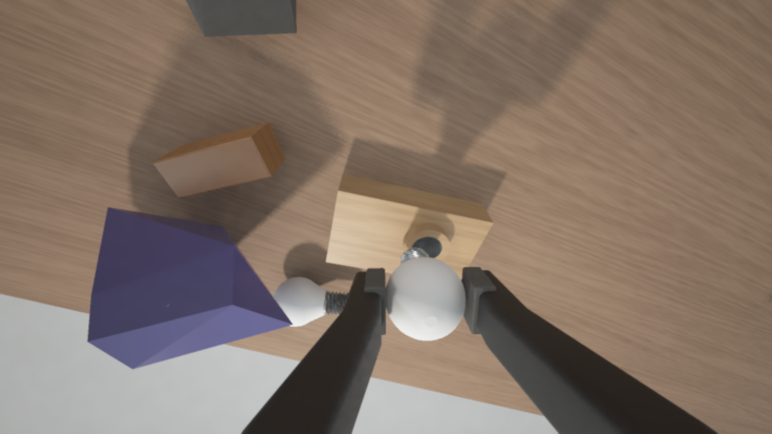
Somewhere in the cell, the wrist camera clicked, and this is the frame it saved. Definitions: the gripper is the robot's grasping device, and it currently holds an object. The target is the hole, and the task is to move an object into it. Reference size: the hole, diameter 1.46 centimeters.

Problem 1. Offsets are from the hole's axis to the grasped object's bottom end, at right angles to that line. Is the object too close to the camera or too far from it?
Too far
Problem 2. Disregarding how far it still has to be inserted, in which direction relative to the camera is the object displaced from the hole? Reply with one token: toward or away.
away
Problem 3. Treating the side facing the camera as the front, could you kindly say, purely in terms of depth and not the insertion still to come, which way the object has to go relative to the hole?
Toward the front
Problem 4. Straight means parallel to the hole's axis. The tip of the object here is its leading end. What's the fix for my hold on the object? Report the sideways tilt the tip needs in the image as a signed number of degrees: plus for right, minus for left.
4°
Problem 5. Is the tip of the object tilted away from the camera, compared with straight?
Yes
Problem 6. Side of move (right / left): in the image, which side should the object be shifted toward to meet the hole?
Right
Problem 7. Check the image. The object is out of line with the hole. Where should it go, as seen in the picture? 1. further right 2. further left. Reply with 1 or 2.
1
